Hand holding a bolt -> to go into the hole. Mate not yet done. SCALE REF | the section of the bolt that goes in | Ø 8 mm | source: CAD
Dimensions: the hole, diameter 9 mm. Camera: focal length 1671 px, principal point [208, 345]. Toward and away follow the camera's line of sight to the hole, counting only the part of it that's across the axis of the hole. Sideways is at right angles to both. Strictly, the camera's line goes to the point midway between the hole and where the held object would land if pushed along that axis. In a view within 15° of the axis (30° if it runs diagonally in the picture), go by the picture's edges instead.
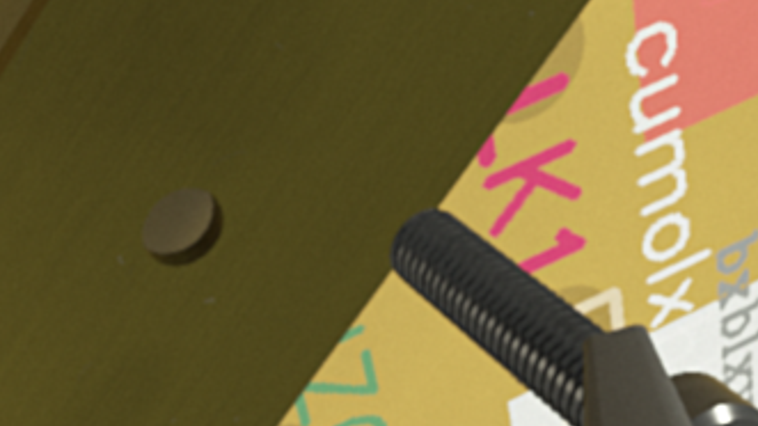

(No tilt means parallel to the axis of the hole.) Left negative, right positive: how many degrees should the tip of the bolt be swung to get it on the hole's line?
2.6°
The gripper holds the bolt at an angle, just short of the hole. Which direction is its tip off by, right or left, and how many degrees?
Left, 2.6 degrees
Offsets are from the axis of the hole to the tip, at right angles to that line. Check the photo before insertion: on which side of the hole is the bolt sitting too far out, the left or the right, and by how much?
The right, 16 mm
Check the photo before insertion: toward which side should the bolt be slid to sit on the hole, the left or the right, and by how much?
The left, 16 mm
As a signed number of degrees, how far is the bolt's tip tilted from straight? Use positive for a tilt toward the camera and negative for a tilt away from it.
-1.7°
